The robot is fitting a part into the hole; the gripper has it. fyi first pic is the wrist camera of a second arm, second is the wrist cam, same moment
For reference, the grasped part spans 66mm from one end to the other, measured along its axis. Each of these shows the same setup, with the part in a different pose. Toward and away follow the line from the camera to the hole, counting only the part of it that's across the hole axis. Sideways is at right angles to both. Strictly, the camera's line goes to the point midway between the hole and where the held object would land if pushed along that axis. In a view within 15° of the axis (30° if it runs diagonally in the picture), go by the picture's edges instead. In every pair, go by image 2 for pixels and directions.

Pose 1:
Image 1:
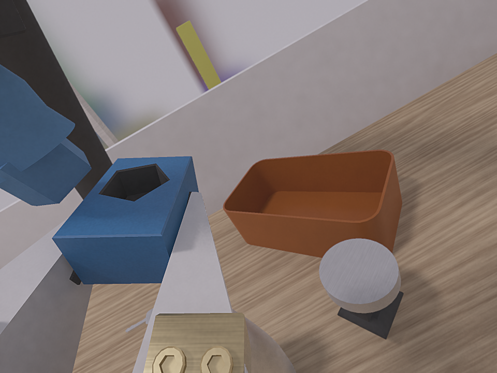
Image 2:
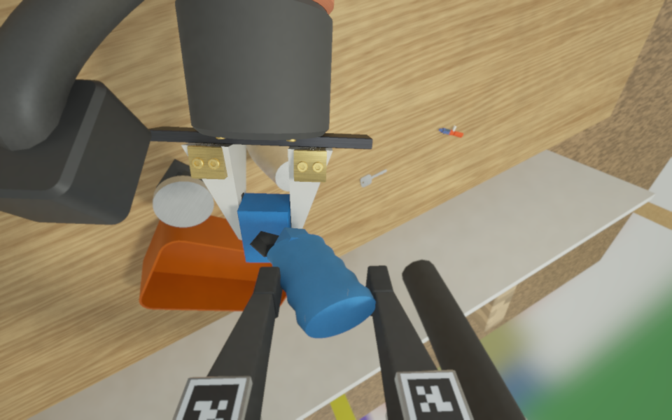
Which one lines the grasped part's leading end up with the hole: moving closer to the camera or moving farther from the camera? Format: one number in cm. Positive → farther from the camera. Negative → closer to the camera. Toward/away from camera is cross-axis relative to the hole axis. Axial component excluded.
+1.19

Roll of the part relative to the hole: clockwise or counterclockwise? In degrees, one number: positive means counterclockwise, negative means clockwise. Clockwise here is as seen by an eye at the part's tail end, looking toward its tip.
+1.8

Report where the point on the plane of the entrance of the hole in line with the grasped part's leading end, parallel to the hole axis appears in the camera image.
(292, 233)

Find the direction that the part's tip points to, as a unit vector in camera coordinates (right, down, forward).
[-0.43, -0.35, 0.83]

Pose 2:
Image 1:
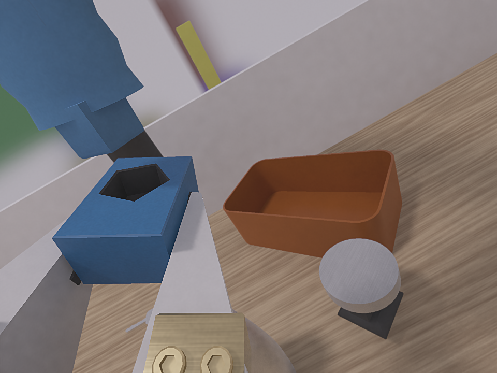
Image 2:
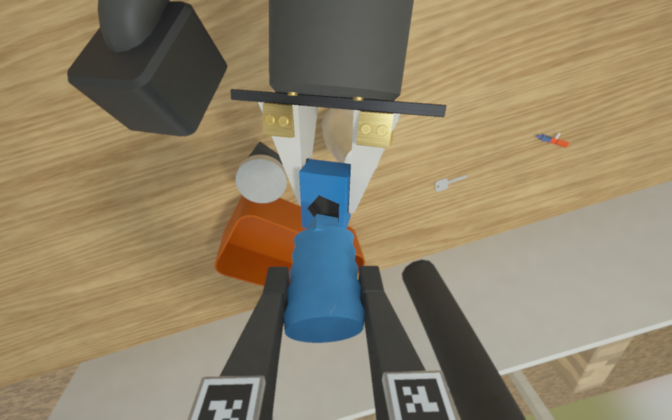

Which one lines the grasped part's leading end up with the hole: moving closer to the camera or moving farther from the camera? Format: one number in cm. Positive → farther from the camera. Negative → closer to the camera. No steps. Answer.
-0.08

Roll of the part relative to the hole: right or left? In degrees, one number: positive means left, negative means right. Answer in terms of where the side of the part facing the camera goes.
+4.8

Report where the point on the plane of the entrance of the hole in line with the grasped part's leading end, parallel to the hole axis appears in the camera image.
(329, 215)

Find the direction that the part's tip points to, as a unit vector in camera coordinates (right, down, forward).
[-0.04, -0.54, 0.84]

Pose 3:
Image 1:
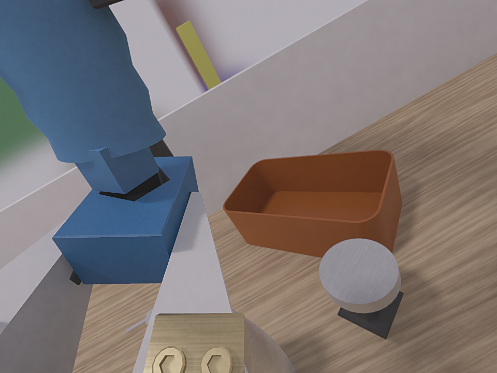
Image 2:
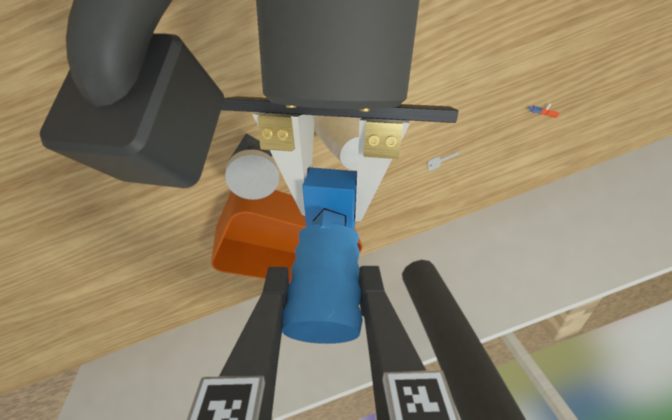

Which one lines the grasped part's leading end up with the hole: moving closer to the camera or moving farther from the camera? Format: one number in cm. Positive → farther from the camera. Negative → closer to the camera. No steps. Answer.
+0.26

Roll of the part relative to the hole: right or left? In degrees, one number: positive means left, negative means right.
-1.3

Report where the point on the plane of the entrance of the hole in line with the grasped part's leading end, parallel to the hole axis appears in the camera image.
(330, 219)

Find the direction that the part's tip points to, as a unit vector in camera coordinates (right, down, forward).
[0.03, -0.60, 0.80]

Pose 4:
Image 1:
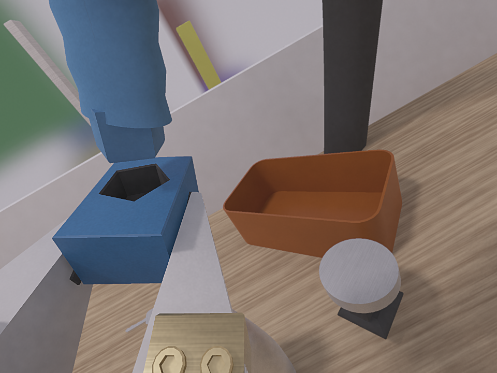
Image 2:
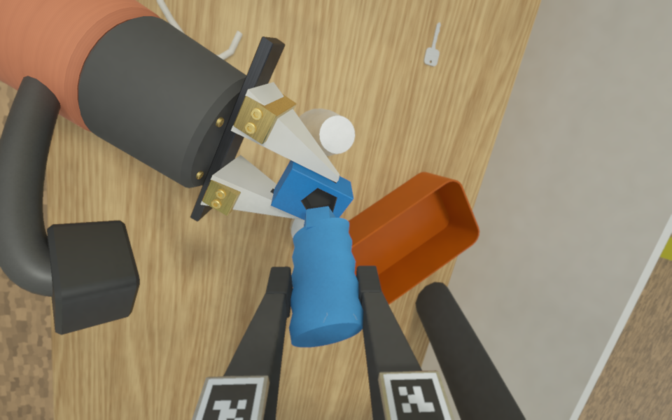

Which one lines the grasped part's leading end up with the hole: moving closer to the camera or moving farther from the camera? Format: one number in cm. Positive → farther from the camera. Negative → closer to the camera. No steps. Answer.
-0.22

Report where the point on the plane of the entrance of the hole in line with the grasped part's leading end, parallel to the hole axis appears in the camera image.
(319, 207)

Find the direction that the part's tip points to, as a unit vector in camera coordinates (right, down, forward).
[-0.08, -0.67, 0.73]

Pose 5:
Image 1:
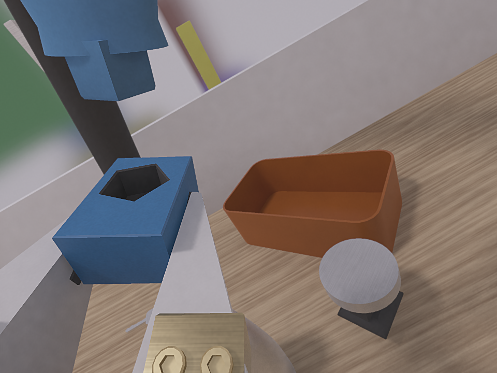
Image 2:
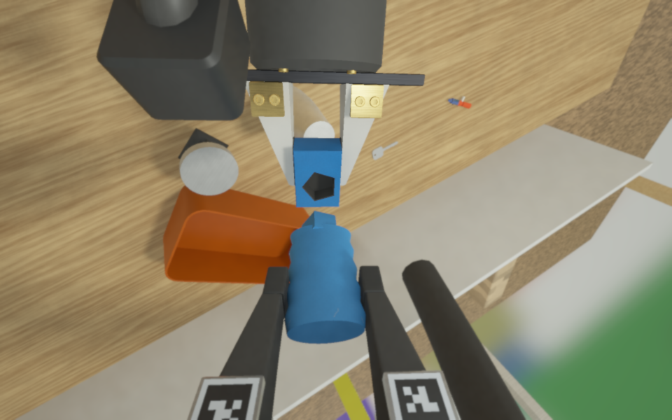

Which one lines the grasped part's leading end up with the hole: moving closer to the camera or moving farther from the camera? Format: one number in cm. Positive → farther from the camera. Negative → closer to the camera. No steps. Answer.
-0.83

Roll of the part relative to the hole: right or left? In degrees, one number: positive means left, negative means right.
+0.8

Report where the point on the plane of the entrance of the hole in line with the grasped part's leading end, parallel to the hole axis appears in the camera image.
(319, 198)

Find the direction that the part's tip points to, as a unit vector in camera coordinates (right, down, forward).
[-0.08, -0.59, 0.80]
